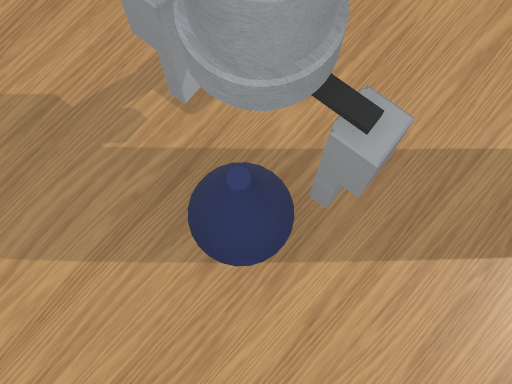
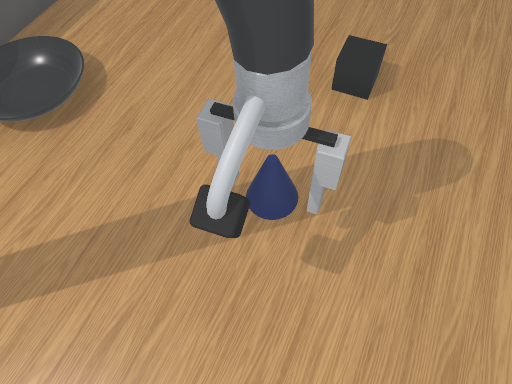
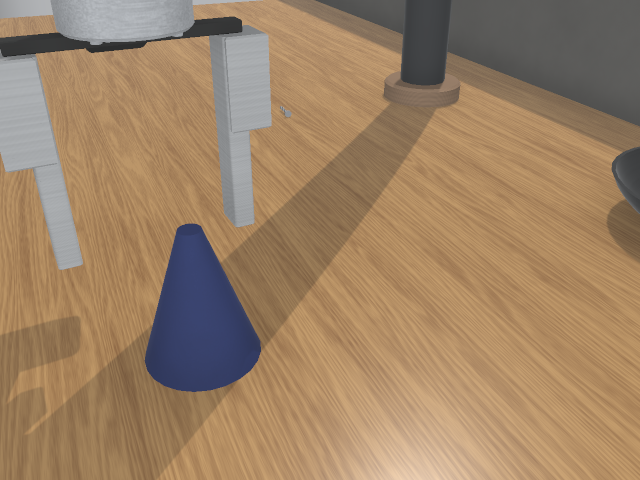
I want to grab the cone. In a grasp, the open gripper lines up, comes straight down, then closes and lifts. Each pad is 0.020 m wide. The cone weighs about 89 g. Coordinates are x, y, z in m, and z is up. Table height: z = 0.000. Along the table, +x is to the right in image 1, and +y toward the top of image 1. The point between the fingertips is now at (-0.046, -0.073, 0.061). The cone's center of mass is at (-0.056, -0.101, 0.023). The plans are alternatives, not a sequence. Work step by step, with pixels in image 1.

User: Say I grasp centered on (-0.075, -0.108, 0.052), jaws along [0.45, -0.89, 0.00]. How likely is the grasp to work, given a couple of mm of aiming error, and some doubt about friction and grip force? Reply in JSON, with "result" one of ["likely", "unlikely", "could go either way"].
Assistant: Open fingertips: (169, 137) and (236, 272)
Their height above the table: 0.052 m
Way in: clear.
The fingers overlap it by 0.013 m from their tips.
They meet a corner or a slope.
That's too steep for friction to hold.
Answer: {"result": "unlikely"}

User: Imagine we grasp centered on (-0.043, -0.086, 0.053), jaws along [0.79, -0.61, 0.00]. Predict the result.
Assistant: Open fingertips: (204, 117) and (325, 207)
Their height above the table: 0.053 m
Way in: clear.
The fingers overlap it by 0.013 m from their tips.
They meet a corner or a slope.
That's too steep for friction to hold.
Answer: It slips out as the fingers close.

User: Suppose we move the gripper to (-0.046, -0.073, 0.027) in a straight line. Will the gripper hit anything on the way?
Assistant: Path of the gripper's tip: (257, 134) to (257, 154)
Height above the table: 0.061 m to 0.027 m
Nothing is in the way.
Answer: No
